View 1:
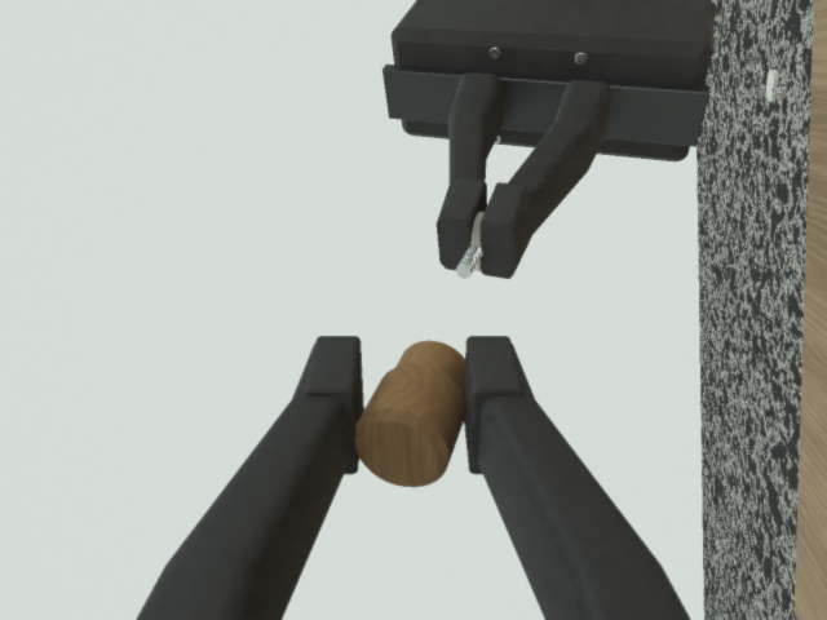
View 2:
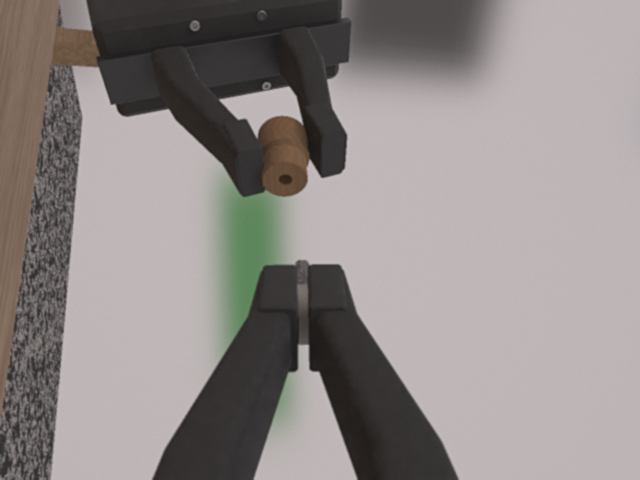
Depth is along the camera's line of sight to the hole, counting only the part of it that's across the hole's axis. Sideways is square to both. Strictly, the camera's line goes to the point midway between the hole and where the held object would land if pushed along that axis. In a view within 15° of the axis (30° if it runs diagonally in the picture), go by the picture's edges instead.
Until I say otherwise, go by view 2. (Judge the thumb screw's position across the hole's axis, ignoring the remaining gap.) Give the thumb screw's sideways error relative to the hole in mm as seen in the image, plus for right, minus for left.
+4 mm

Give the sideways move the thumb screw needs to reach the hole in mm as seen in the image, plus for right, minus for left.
-4 mm

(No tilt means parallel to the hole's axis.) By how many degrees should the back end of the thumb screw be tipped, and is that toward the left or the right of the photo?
3°, toward the right.

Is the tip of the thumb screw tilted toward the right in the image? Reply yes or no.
yes

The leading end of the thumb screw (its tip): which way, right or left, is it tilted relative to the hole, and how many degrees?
Right, 3°

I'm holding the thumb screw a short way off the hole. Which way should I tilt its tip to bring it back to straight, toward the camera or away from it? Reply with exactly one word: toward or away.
toward

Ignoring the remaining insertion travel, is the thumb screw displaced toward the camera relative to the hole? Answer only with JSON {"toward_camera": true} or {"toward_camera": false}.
{"toward_camera": true}

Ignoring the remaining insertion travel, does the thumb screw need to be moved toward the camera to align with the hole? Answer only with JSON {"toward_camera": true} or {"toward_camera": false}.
{"toward_camera": false}

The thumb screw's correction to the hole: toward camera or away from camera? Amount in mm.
Away from camera, 4 mm.
